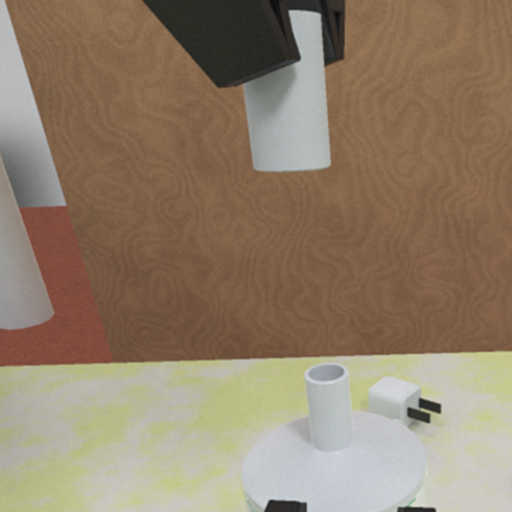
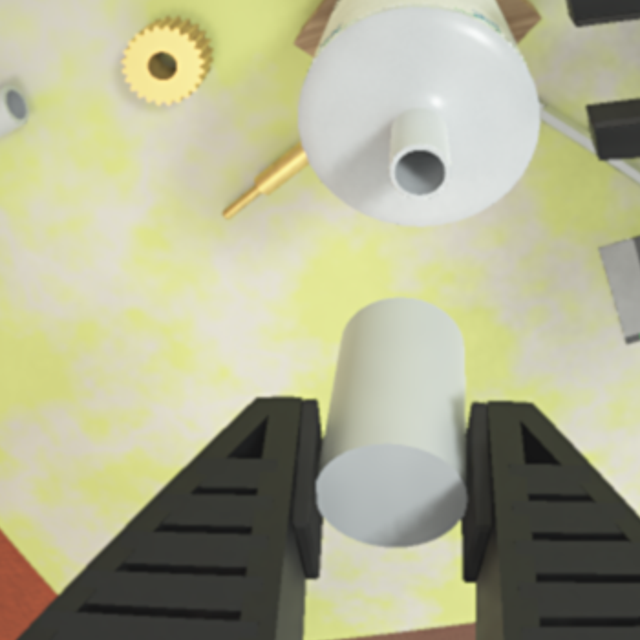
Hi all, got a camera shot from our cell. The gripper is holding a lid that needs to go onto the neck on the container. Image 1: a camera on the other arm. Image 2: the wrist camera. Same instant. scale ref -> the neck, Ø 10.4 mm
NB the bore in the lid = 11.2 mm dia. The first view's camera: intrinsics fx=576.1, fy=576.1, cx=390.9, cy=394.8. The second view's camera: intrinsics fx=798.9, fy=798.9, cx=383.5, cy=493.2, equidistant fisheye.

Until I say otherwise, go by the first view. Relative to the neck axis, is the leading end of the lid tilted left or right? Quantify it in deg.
left, 1°
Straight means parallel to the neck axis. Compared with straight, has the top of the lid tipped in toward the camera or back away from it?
It has tipped 2 degrees back away from the camera.
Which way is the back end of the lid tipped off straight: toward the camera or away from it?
The back end is tipped away from the camera.
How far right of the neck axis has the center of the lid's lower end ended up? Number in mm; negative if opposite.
-2.6
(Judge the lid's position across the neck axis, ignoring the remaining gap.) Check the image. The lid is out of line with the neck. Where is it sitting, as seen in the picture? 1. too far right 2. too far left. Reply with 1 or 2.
2
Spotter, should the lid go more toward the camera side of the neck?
Yes
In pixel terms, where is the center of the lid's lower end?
(292, 167)
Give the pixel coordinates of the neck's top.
(326, 372)
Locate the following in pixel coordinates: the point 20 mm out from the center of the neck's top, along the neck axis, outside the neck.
(318, 290)
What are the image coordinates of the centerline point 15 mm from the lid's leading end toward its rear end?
(284, 82)
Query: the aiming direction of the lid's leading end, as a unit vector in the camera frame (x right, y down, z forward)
[0.02, 0.88, 0.47]
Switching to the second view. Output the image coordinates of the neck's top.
(420, 172)
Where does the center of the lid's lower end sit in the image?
(402, 347)
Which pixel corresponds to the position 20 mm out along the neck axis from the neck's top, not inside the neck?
(421, 227)
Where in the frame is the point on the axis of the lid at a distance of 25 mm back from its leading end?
(391, 495)
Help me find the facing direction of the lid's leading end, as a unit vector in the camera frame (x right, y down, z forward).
[0.06, -0.73, 0.68]
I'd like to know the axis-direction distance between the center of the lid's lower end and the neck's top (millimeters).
44.7 mm
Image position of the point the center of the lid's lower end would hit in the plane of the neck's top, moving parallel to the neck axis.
(405, 193)
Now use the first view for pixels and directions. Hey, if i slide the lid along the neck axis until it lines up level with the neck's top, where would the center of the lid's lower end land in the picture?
(314, 366)
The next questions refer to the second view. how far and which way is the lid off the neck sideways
2.5 mm left
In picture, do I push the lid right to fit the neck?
Yes
